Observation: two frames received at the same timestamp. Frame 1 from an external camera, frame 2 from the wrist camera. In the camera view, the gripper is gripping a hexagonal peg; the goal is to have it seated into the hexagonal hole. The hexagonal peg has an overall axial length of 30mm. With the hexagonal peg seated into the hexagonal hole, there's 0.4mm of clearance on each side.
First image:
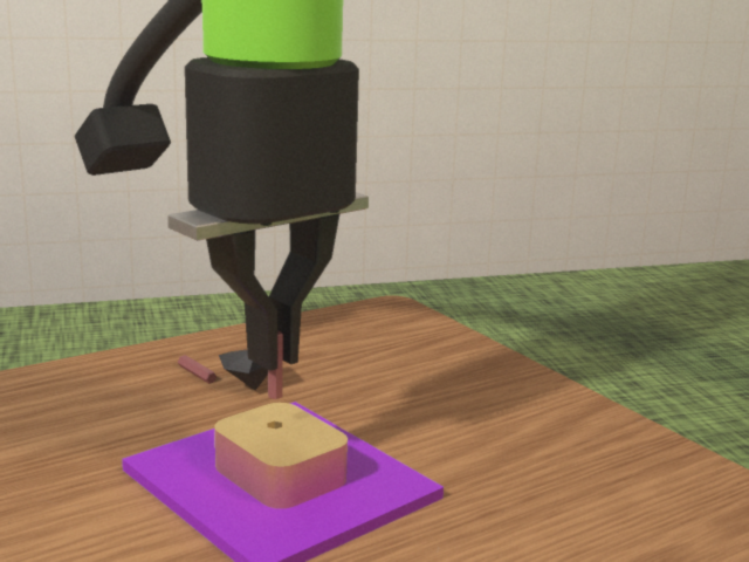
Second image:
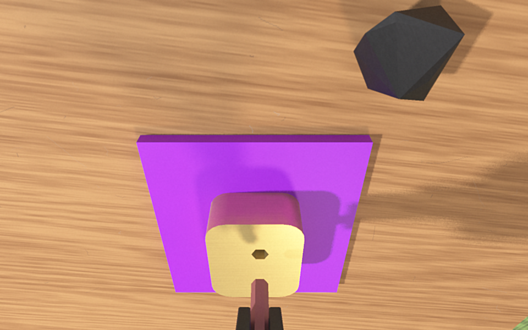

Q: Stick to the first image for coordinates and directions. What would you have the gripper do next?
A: It's lined up and straight, so guide it straight in.

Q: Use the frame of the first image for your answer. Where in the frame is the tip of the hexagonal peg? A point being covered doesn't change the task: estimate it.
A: (275, 396)

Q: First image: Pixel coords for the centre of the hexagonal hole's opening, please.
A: (275, 424)

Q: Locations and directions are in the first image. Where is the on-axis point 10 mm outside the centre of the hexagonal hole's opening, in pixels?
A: (275, 404)

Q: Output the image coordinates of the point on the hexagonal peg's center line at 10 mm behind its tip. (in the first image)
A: (275, 376)

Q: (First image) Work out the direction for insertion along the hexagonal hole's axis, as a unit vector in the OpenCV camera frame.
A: [-0.03, 0.94, 0.33]

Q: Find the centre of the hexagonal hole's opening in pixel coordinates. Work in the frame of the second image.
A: (260, 254)

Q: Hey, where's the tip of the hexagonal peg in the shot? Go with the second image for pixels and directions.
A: (259, 282)

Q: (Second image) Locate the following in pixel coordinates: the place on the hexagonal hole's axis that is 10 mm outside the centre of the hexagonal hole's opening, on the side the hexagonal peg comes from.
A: (260, 273)

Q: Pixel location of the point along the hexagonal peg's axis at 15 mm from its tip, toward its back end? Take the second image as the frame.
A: (259, 317)

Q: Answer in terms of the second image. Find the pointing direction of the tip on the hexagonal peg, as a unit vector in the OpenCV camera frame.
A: [0.00, -0.59, 0.80]

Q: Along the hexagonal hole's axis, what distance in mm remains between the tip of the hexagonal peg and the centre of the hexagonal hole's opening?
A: 14 mm

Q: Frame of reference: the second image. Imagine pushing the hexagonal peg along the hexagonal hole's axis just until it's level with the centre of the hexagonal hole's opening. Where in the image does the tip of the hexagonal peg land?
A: (259, 254)

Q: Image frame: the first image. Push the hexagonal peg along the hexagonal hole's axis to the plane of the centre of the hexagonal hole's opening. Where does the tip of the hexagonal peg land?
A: (275, 425)
